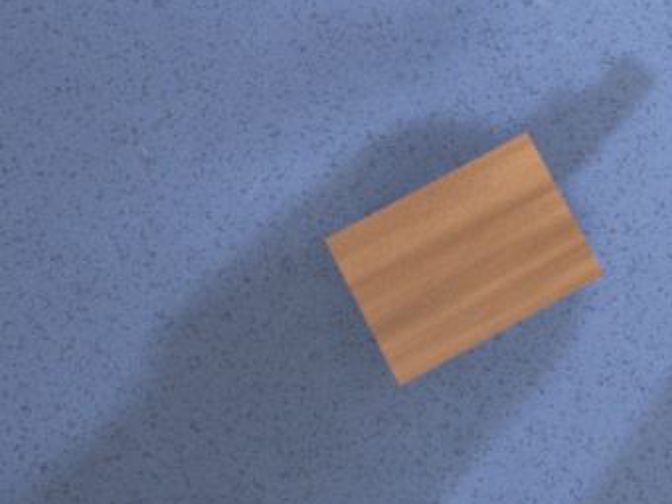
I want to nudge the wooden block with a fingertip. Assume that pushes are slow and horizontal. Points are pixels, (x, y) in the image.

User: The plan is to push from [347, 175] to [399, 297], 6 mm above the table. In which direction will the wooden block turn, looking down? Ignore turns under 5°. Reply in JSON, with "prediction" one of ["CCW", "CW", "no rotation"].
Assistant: {"prediction": "CCW"}
